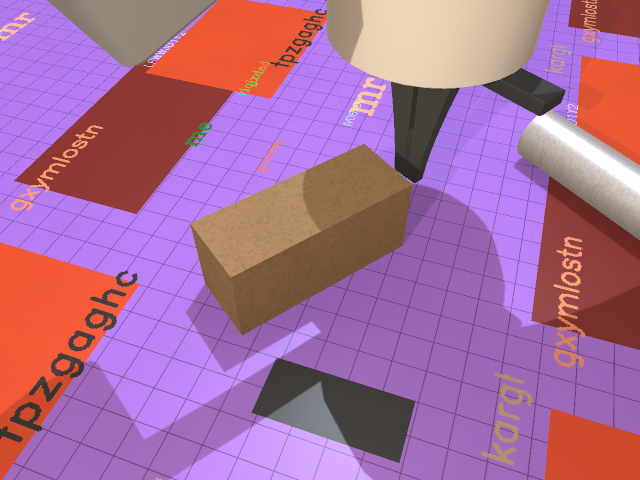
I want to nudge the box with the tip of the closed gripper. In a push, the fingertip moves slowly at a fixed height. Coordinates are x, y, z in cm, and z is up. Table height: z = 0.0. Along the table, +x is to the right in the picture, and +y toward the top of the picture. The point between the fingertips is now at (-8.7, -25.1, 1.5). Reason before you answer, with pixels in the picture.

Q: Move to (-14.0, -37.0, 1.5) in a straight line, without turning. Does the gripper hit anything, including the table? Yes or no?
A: Path of the gripper's tip: (407, 175) to (288, 406)
Height above the table: 1.5 cm to 1.5 cm
After 2.1 cm, a finger hits the box at (378, 155).
Answer: Yes
